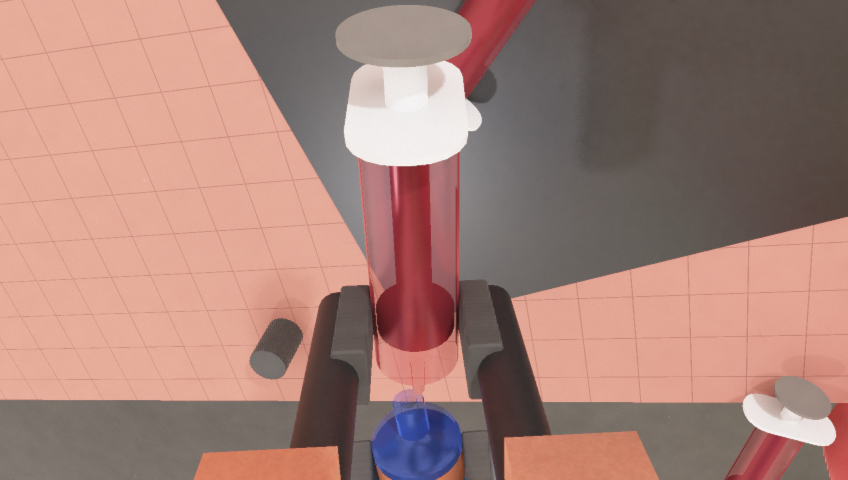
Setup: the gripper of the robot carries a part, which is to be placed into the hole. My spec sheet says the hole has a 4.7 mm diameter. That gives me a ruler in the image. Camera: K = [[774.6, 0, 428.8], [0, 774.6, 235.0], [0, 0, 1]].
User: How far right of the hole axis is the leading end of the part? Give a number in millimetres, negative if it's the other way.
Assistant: 3.4
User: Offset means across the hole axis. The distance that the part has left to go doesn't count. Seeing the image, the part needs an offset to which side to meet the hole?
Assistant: The left
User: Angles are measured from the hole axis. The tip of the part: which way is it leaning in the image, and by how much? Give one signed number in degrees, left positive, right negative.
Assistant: 6°
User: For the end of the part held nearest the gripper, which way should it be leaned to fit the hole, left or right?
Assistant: left
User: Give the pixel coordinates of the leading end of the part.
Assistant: (418, 389)
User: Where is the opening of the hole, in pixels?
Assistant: (408, 401)
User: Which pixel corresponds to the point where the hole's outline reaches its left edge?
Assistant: (399, 403)
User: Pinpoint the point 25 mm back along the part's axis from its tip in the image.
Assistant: (415, 322)
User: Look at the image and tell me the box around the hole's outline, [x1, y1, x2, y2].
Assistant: [399, 394, 416, 408]
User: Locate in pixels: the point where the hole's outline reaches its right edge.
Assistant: (416, 399)
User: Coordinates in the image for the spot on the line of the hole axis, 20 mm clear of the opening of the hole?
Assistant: (397, 351)
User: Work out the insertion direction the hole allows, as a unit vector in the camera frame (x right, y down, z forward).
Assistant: [0.12, 0.77, 0.63]
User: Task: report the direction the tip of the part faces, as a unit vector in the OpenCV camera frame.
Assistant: [0.02, 0.79, 0.61]
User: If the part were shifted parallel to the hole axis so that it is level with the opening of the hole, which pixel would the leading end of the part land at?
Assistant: (420, 399)
